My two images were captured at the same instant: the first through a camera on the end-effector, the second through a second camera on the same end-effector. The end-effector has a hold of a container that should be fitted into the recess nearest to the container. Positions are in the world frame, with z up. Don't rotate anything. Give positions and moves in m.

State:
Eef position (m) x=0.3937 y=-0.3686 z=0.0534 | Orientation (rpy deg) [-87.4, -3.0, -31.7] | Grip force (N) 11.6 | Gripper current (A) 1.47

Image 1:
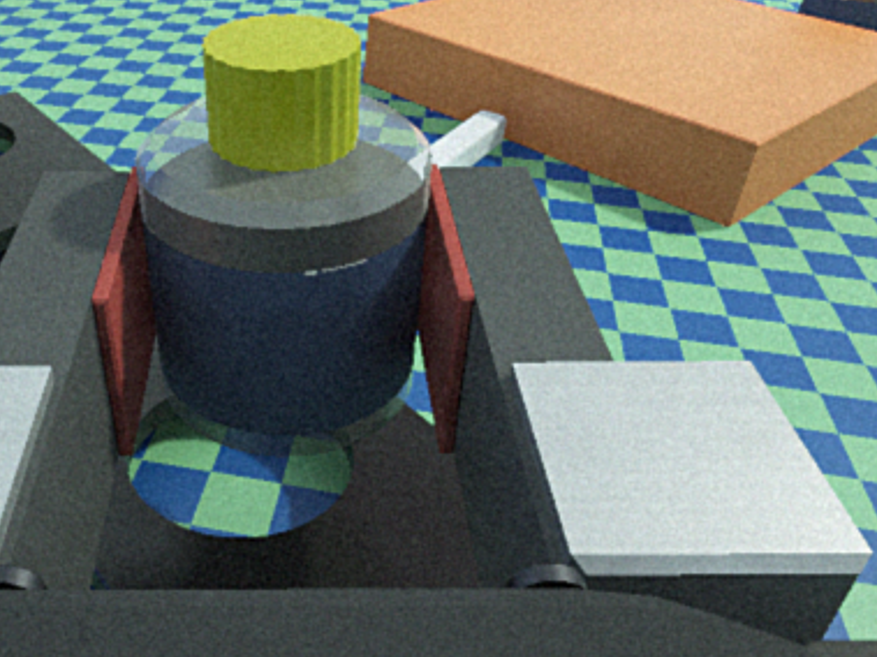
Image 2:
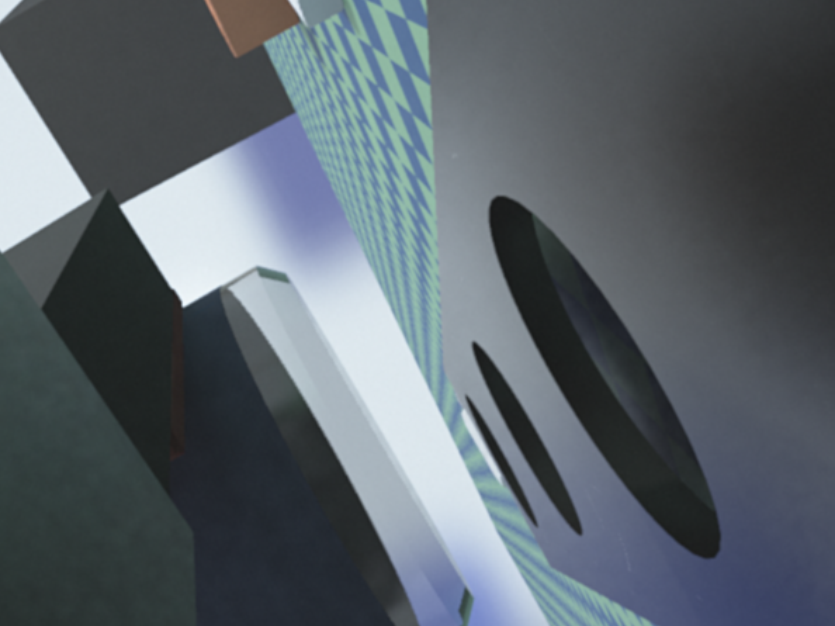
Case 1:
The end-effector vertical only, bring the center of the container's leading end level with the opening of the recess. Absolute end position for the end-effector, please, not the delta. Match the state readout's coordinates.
x=0.3937 y=-0.3686 z=0.0331
